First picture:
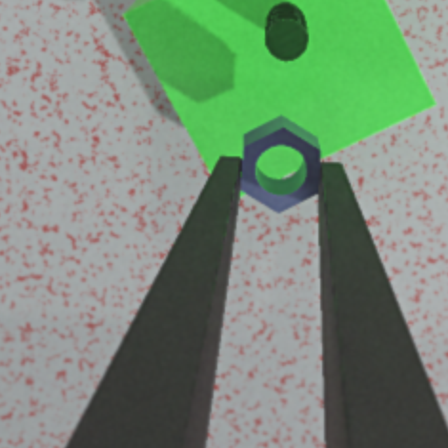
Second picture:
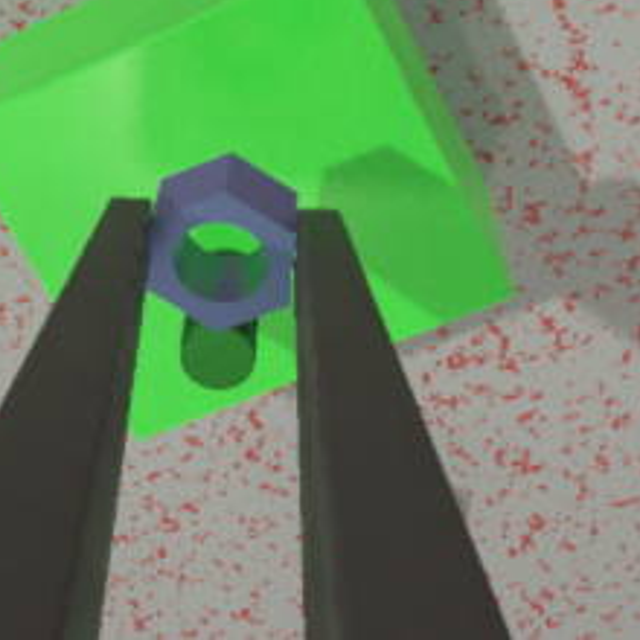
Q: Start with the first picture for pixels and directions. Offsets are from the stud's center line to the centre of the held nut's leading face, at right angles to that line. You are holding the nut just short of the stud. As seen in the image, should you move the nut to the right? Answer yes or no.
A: Yes
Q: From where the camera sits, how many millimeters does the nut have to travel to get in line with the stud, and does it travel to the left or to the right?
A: 2 mm, to the right
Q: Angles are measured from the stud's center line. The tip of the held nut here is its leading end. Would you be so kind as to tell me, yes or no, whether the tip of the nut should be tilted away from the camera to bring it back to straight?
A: No
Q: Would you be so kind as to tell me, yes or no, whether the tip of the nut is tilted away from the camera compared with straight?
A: Yes
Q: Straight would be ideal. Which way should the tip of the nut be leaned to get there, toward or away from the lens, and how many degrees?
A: Toward the lens, 3°
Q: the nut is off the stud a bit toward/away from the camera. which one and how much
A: away, 19 mm
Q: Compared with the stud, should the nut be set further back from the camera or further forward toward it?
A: Further forward
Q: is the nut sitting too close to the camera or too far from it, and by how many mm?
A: too far from the camera, 19 mm
